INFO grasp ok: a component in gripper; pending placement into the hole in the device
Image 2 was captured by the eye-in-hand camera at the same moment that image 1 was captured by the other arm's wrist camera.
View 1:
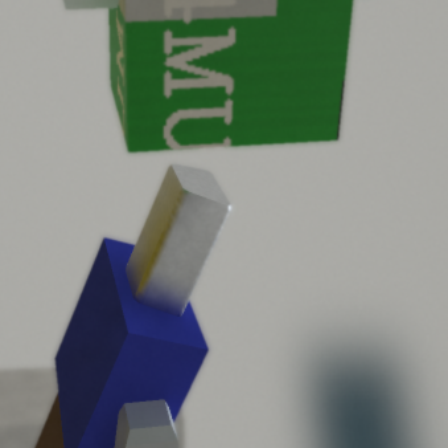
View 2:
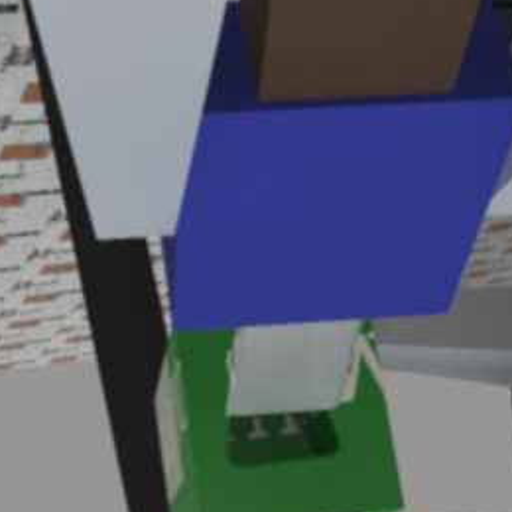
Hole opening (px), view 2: [281, 422]
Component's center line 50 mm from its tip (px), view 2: [348, 16]
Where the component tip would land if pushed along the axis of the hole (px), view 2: [263, 407]
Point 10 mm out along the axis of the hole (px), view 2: [294, 406]
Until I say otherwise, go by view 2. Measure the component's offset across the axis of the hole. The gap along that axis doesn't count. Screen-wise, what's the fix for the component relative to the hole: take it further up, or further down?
Take it further down on the screen.
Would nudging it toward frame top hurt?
Yes
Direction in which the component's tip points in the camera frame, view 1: [0.35, -0.88, -0.31]
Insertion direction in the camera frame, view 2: [-0.07, 0.19, 0.98]
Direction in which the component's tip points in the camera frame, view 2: [-0.03, 0.54, 0.84]
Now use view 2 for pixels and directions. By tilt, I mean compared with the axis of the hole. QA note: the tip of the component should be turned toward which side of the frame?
Left
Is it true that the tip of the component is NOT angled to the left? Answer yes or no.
yes
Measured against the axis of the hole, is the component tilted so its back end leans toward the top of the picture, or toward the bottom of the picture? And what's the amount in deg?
Up, 22°
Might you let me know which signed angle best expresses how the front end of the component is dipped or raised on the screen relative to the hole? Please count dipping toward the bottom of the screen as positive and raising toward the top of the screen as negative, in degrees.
+22°
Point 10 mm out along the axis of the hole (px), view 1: [217, 170]
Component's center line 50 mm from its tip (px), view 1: [89, 429]
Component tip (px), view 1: [199, 181]
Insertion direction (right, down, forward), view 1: [-0.01, -0.92, -0.40]
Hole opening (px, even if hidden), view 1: [219, 108]
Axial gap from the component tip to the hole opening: 12.7 mm
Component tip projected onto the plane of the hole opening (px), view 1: [201, 104]
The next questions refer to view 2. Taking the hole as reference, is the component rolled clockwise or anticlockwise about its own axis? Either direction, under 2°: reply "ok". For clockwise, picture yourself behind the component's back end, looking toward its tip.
Clockwise
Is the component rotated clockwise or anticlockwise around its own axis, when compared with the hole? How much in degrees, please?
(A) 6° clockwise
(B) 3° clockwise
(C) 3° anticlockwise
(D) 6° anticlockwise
B
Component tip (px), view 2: [278, 384]
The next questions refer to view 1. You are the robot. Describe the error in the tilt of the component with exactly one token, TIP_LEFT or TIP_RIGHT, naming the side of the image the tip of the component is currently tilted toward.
TIP_RIGHT
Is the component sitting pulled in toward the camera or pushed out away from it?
Pushed out away from the camera, 1.4 mm.
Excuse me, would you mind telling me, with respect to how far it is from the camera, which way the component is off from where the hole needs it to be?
Too far from the camera
